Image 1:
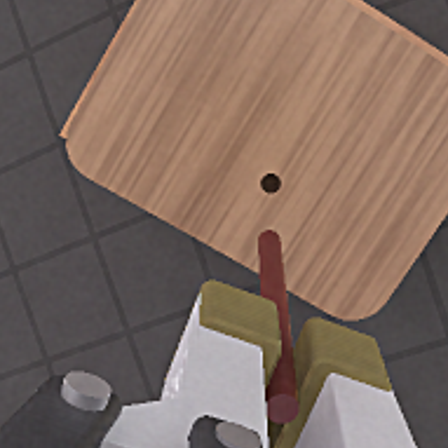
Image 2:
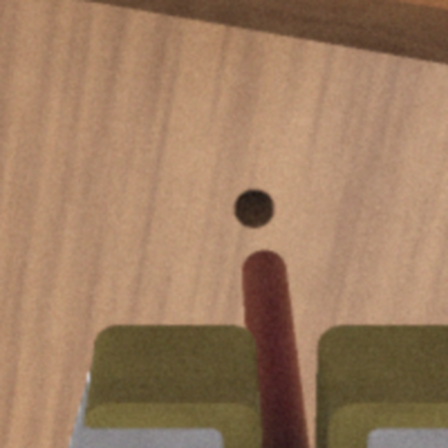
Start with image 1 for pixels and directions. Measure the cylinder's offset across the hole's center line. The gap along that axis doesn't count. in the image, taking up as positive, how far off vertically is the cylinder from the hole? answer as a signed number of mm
-3.4 mm
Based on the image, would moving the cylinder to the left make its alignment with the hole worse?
Yes
